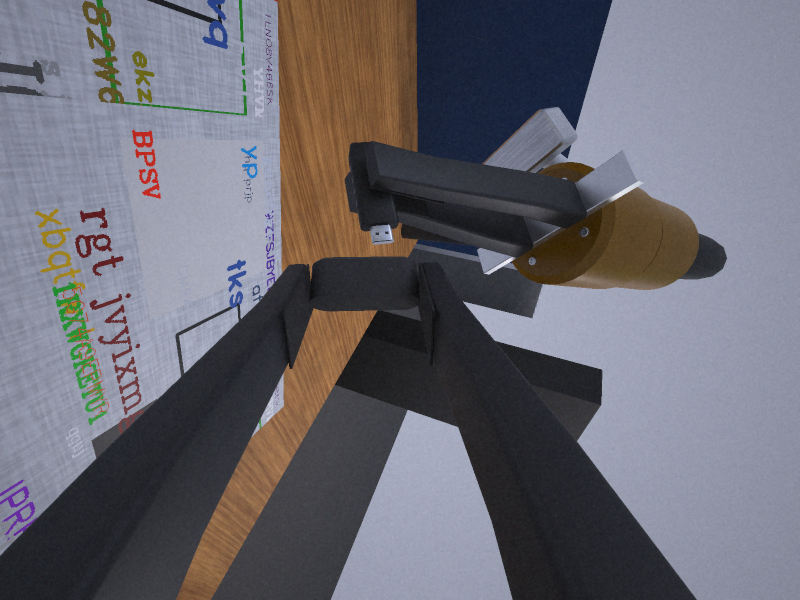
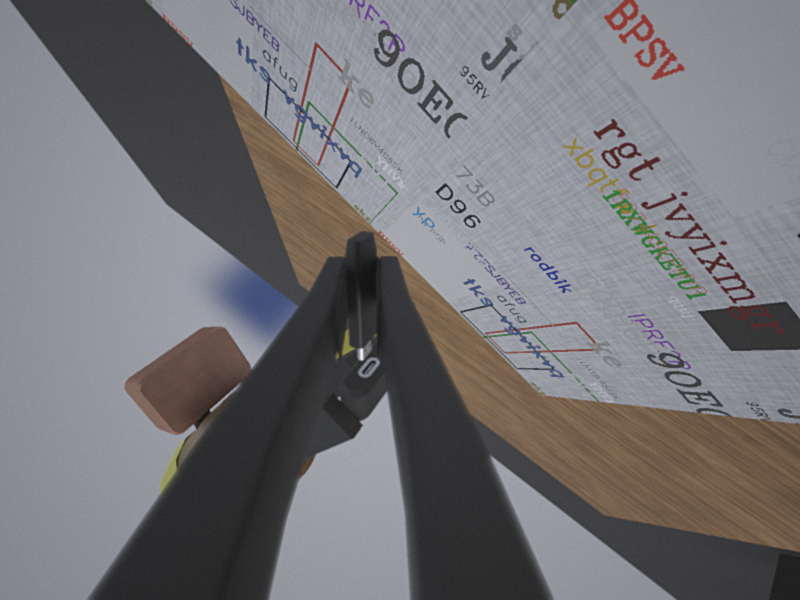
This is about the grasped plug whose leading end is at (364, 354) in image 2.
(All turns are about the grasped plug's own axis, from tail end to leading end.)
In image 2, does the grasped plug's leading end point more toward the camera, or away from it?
away

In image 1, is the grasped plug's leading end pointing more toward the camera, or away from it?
toward

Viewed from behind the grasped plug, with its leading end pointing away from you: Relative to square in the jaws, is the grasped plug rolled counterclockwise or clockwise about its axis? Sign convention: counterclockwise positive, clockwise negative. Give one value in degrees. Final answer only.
-24
